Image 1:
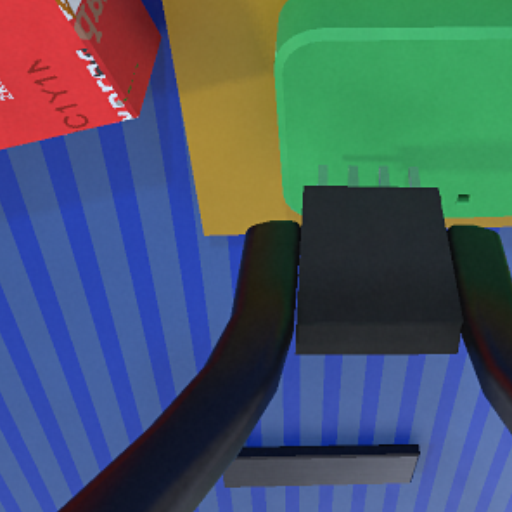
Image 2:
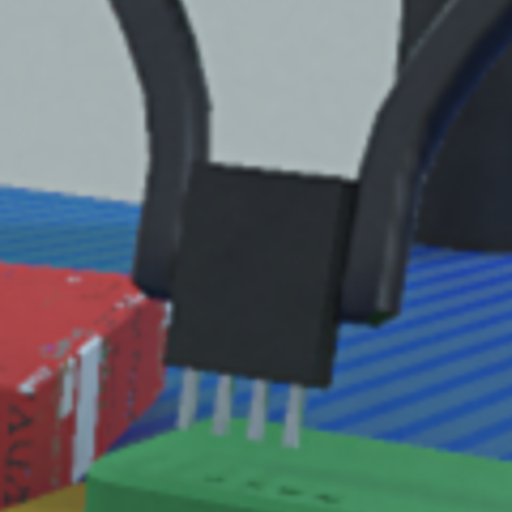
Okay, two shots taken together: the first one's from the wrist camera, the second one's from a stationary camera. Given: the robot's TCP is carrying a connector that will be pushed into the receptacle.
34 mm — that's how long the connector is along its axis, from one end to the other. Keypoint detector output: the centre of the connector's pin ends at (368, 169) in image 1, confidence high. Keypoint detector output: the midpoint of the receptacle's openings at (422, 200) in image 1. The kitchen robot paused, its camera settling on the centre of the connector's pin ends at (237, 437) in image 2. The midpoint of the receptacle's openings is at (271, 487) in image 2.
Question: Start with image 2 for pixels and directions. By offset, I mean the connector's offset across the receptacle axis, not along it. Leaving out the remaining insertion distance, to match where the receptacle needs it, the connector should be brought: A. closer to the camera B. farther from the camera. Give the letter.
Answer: A
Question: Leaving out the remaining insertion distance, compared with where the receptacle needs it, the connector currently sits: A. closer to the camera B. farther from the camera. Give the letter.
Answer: B
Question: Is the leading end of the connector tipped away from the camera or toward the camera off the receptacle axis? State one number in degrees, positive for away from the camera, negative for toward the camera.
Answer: -9
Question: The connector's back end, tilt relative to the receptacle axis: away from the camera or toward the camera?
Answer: away
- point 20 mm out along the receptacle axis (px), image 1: (435, 299)
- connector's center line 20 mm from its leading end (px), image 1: (373, 258)
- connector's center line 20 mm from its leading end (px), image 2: (259, 281)
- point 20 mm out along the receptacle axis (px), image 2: (286, 326)
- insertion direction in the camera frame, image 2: [-0.06, 0.96, 0.28]
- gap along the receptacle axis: 2.9 mm
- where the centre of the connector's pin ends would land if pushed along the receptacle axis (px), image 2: (235, 458)
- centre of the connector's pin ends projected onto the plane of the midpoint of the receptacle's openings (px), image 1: (367, 156)
